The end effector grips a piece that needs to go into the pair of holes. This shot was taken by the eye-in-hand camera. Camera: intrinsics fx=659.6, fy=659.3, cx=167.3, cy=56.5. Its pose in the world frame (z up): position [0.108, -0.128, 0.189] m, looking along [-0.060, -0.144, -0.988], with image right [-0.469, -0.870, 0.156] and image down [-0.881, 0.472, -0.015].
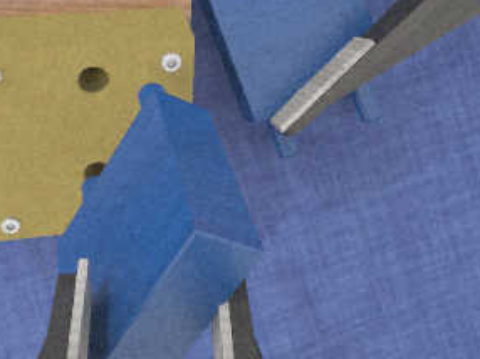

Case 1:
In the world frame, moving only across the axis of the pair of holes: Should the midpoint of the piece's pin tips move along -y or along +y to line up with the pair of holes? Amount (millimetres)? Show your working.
Move right ≈ -5.5 mm, along [-0.33, -0.94, 0.05]
Move farther from the camera ≈ 3.3 mm, along [-0.83, 0.26, -0.49]
y: -5.5 × -0.94 + 3.3 × 0.26 = 6.0 mm
Answer: +y, 6.0 mm
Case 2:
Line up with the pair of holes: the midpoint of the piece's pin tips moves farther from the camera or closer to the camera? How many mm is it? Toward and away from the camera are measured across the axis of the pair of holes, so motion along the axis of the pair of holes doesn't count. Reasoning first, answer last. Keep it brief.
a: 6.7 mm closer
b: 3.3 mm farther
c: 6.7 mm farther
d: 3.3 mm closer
Tip at [122, 140], pair of holes at [96, 130]
Gap along the axis ≈ 10.4 mm
Pushed straight in, it lands at [117, 114]
Its miss has a component of 11.4 px closer to the camera
Scale that way ≈ 3.49 px/mm
Offset = 11.4 / 3.49 = 3.3 mm
Answer: b
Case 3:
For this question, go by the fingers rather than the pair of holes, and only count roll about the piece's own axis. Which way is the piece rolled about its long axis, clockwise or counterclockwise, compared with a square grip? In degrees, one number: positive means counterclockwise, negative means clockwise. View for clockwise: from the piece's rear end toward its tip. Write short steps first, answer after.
Across its tip, its midline runs from [110, 136] to [133, 144]
Square in the fingers, that would run from [108, 141] to [135, 139]
So it's rolled about 29° clockwise
Answer: -29
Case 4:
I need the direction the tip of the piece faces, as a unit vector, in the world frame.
[0.45, -0.20, -0.87]
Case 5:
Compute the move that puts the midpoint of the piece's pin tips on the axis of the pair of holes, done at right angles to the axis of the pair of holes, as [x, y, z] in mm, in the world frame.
[-0.9, 6.0, -1.9]
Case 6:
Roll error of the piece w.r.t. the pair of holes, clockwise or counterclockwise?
clockwise
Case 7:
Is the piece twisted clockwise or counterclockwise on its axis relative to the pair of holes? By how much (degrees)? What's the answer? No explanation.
clockwise, 29°
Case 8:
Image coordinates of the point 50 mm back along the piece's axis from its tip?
[157, 326]
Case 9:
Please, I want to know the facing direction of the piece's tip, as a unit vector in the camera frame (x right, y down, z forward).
[-0.17, -0.48, 0.86]
